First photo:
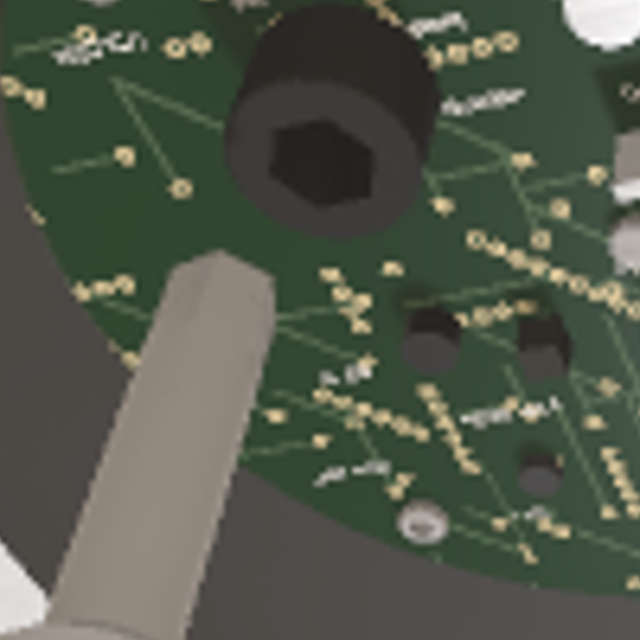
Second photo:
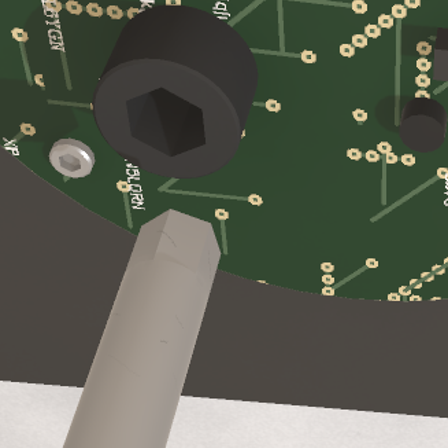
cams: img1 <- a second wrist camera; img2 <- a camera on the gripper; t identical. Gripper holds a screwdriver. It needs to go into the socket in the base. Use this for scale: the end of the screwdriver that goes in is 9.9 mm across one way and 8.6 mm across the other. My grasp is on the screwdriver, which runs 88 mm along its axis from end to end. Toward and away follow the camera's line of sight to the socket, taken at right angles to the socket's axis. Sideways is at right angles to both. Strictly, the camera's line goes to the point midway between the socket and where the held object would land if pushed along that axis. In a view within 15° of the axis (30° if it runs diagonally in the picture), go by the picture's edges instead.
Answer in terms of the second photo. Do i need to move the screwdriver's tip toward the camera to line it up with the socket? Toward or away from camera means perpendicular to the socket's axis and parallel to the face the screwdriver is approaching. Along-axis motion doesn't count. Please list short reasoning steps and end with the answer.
The second photo: leading end at (182,236), socket at (166,122)
The first photo: leading end at (227,288), socket at (322,164)
Let g be the gap along the axis, d the offset away from the second photo's camera, and s the offset to the right in the second photo
s ≈ 6.3 mm
In the second photo it looks 12.4 mm out along the axis: 0.63 g + 0.78 d - 0.02 s = 12.4
In the first photo it looks -4.7 mm across the axis (right is positive): -0.95 d + 0.31 s = -4.7
Solving: g = 11.2 mm, d = 7.0 mm
=> yes

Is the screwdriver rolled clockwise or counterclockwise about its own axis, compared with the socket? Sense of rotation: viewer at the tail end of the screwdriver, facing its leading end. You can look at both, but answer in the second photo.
counterclockwise

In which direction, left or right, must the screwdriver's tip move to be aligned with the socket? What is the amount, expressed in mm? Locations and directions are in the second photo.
left, 6.3 mm

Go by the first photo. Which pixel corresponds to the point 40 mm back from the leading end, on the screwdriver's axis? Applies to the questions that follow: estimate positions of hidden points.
(113,631)

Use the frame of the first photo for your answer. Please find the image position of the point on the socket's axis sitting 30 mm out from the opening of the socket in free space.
(255,382)

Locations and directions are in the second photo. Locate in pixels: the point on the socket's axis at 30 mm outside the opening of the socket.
(105,282)

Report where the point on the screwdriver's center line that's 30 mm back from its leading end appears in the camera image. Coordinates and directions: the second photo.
(125,414)

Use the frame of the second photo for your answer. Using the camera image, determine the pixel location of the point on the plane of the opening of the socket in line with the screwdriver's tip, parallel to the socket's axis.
(201,180)

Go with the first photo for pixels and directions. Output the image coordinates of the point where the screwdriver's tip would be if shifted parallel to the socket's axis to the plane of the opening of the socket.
(253,211)

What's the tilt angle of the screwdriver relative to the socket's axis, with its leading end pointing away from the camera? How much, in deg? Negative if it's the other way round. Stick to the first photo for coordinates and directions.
0
